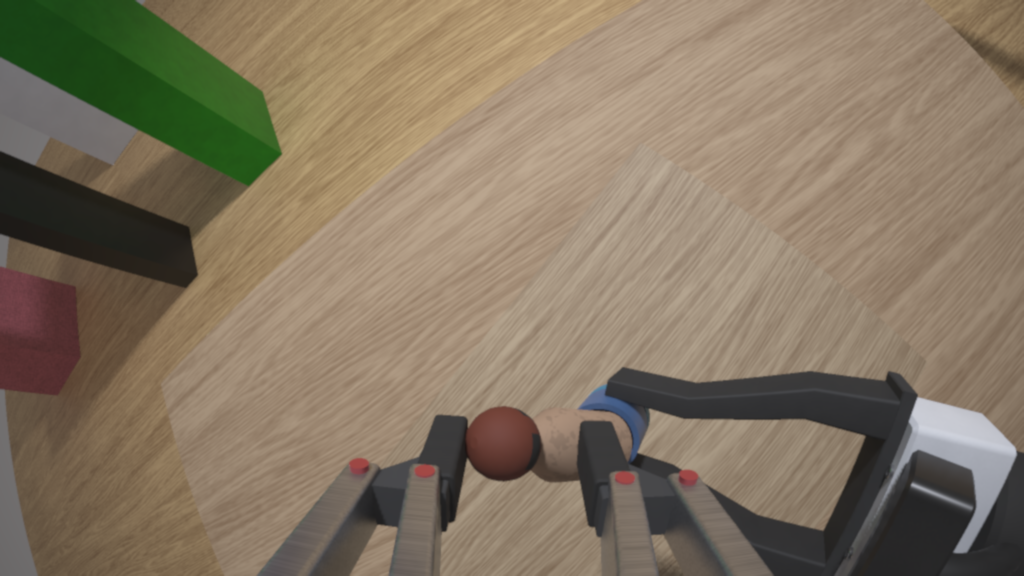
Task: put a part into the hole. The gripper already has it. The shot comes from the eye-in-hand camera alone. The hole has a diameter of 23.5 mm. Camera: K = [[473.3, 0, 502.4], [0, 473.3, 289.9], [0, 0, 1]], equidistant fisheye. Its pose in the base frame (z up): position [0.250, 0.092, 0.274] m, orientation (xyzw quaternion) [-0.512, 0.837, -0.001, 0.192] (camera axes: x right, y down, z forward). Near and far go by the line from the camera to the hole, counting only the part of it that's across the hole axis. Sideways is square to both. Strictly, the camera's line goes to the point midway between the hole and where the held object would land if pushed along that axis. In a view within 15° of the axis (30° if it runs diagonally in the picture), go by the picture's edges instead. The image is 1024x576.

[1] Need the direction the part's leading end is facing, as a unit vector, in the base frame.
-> [-0.29, -0.38, -0.88]
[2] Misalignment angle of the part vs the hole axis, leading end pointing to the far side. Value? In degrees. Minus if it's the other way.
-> 9
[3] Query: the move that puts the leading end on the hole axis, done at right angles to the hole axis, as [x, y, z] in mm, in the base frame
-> [0.5, 2.8, -0.7]
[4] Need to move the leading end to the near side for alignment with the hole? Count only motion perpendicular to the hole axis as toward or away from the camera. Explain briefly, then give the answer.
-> Leading end at [604, 444], hole at [601, 439]
Gap along the axis ≈ 6.6 mm
Pushed straight in, it lands at [608, 437]
Its miss has a component of 5.4 px to the near side
Scale that way ≈ 2.46 px/mm
Offset = 5.4 / 2.46 = 2.2 mm
=> No
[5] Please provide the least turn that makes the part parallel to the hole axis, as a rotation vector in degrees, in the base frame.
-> [7, -28, 10]
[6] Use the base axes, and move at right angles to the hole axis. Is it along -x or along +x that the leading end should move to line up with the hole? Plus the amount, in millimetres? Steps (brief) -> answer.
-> Move right ≈ -1.9 mm, along [-0.84, -0.54, -0.04]
Move to the far side ≈ 2.2 mm, along [-0.50, 0.80, -0.34]
x: -1.9 × -0.84 + 2.2 × -0.5 = 0.5 mm
=> +x, 0.5 mm
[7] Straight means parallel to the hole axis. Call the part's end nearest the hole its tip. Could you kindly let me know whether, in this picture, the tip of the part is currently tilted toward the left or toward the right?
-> The tip is tilted toward the right.
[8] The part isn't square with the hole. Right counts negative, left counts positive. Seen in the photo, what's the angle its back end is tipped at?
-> 29°
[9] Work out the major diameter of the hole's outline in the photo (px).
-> 64 px
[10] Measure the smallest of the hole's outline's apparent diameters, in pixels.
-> 57 px
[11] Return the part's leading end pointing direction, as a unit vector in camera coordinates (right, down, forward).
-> [0.72, 0.24, 0.65]
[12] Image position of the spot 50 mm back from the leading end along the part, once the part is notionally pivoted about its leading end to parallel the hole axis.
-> [552, 524]
